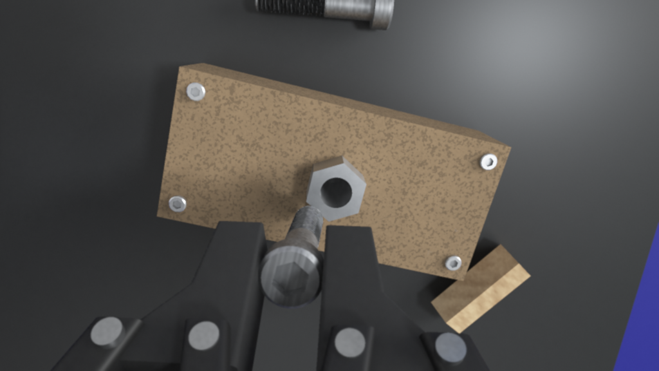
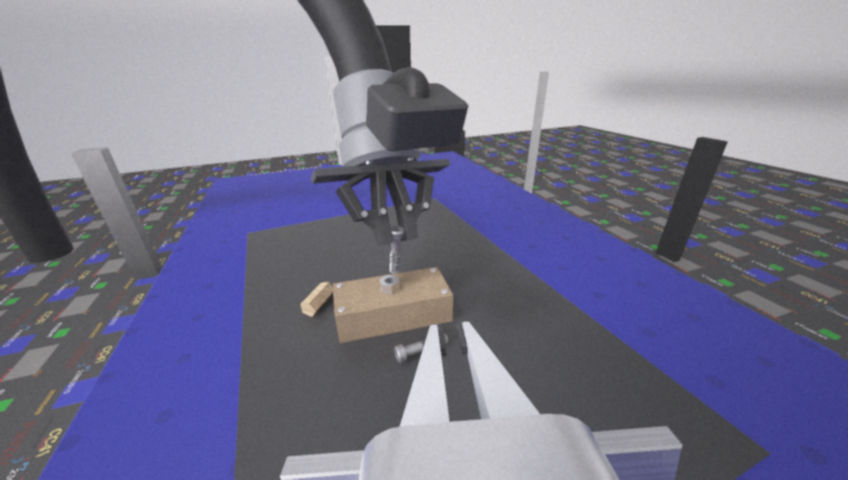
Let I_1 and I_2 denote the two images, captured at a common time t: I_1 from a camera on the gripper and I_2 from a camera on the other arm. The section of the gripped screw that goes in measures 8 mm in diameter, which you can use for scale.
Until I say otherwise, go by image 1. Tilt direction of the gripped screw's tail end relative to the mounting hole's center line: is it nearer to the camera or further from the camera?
nearer

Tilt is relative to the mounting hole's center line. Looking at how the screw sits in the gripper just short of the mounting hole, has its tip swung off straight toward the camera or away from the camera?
Its tip has swung 5.4° away from the camera.

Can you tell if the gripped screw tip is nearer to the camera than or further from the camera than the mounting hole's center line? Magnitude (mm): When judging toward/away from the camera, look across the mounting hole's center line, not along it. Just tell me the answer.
6 mm further

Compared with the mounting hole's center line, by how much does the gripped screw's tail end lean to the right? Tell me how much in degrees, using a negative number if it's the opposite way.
-4.0
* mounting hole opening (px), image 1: [336, 192]
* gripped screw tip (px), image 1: [308, 219]
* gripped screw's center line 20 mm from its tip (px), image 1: [301, 243]
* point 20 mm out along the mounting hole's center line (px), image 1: [340, 218]
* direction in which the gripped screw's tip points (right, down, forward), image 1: [0.04, -0.20, 0.98]
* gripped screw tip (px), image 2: [394, 271]
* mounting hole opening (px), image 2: [389, 280]
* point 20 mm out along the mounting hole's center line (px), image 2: [387, 260]
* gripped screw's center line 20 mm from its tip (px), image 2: [395, 251]
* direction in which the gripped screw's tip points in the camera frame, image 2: [-0.08, 0.86, 0.51]
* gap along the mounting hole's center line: 3 mm
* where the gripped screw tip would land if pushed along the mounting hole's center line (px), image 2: [394, 274]
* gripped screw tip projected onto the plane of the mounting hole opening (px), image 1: [308, 215]

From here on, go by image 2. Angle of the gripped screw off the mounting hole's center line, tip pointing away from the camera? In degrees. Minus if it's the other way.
3.2

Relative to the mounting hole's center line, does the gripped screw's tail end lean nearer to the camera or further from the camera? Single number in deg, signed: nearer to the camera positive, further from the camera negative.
3.2
